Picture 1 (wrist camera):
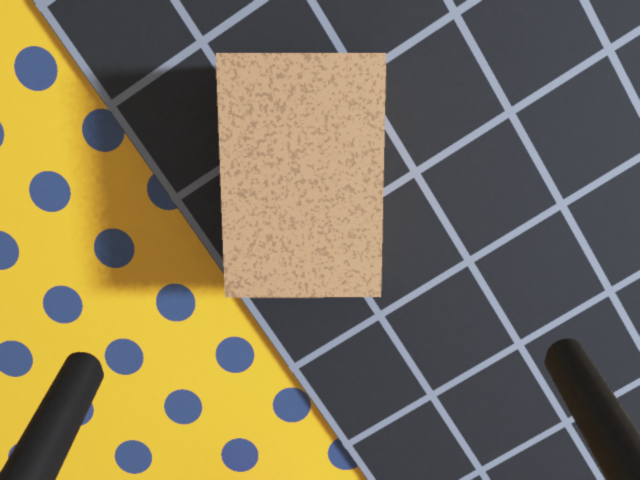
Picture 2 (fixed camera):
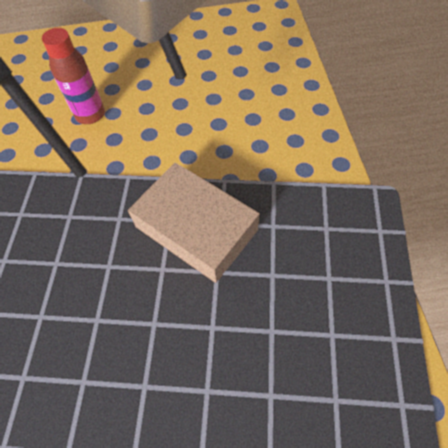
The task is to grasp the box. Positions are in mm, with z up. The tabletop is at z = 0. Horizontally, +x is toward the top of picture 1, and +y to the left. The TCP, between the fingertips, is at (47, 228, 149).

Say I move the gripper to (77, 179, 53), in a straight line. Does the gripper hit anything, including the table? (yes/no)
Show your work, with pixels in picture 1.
Path of the gripper's tip: (323, 358) to (439, 196)
Height above the table: 149 mm to 53 mm
Nothing is in the way.
Answer: no
